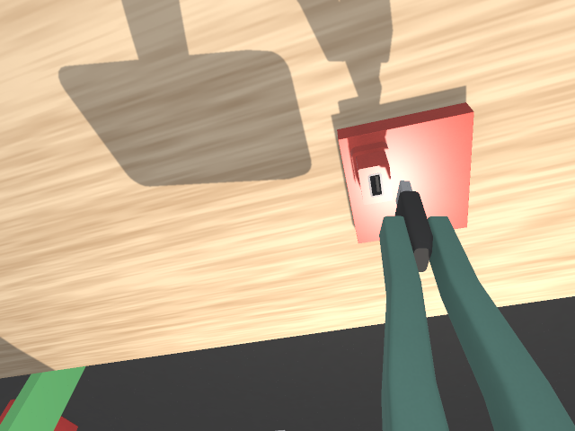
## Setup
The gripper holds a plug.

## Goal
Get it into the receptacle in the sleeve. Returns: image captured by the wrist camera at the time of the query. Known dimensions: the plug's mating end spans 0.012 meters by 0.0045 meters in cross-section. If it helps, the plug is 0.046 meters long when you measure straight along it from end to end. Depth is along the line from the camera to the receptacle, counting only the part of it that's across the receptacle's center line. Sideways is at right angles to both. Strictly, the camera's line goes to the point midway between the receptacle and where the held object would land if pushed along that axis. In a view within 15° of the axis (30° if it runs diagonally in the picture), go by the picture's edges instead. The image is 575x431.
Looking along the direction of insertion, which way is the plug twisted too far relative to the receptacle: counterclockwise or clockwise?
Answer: clockwise
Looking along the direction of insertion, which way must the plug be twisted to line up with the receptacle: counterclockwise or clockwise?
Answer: counterclockwise
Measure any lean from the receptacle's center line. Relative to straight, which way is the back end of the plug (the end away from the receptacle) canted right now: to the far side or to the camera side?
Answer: Camera side
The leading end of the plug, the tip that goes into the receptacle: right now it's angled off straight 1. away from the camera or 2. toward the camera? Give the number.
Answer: 1
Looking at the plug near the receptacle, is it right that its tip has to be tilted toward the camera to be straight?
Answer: Yes
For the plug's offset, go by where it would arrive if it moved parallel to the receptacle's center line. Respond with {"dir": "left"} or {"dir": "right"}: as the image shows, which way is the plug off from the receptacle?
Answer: {"dir": "right"}
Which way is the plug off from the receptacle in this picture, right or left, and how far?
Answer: Right, 11.3 mm
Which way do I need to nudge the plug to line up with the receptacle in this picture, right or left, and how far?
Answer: Left, 11.3 mm
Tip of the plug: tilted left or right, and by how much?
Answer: Right by 2°
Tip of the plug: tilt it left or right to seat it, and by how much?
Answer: Left by 2°
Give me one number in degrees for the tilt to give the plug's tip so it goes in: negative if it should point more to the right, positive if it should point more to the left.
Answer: +2°
